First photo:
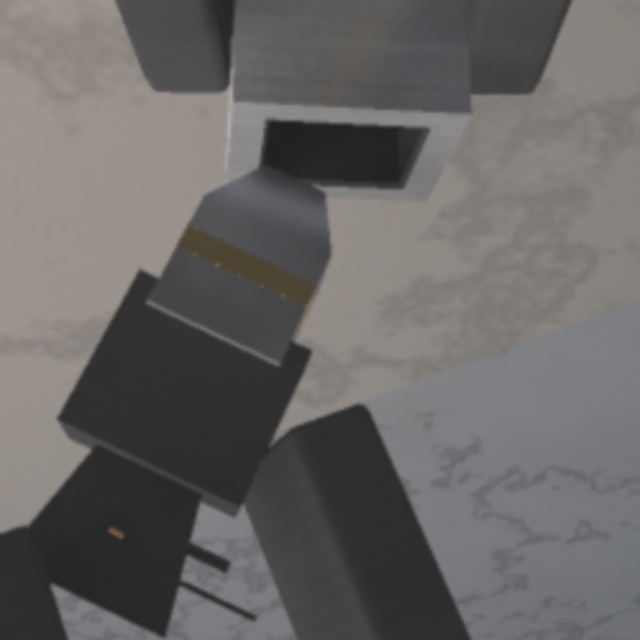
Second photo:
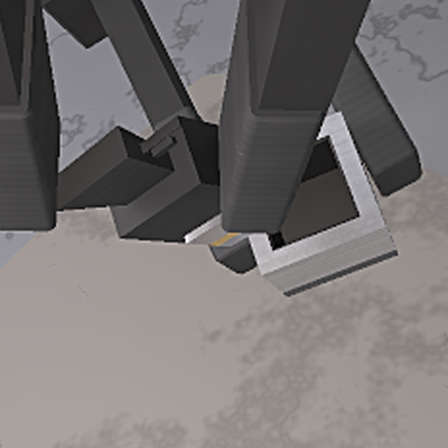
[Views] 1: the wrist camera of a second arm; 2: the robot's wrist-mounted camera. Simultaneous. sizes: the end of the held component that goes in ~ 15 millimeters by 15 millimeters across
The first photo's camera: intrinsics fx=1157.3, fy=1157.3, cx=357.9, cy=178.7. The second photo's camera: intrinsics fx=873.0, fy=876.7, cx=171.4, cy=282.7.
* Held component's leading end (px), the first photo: x=293, y=189
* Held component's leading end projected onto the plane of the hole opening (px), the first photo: x=293, y=155
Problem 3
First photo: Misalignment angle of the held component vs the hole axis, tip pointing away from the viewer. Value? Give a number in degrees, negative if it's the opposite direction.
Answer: 1.2
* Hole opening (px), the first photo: x=339, y=156
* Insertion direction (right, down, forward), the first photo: [-0.01, -0.92, 0.39]
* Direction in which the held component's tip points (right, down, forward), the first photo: [0.40, -0.83, 0.39]
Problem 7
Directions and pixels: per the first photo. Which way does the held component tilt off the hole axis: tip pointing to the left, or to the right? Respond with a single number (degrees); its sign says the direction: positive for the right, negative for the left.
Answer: 24.3
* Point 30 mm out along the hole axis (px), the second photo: x=263, y=139
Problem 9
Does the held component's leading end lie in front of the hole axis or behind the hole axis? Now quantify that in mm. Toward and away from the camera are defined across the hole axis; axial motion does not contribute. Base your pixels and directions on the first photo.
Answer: In front, 0.5 mm
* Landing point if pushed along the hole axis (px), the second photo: x=276, y=203
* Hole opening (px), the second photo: x=301, y=192
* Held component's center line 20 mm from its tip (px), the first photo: x=214, y=344
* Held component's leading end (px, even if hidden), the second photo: x=271, y=197
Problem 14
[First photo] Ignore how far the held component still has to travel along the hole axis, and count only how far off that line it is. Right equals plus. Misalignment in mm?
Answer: -5.3 mm
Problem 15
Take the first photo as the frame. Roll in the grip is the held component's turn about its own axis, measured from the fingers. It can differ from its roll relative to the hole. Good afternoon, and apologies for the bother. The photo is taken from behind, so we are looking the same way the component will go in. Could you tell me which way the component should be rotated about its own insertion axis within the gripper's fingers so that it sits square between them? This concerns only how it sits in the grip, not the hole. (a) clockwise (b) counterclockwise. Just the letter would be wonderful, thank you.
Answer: a
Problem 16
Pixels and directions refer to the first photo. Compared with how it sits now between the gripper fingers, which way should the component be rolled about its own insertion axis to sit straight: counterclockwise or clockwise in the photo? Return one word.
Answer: clockwise
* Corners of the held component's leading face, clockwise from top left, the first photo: x=265, y=164, x=325, y=192, x=319, y=214, x=262, y=187
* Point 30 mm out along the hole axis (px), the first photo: x=340, y=415
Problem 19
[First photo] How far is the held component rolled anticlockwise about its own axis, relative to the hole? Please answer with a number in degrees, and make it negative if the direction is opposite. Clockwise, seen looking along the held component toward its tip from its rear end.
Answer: 0.0
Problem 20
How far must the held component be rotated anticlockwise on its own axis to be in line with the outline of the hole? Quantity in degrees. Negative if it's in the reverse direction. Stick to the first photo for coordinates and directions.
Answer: 0.0
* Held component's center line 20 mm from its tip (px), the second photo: x=204, y=187
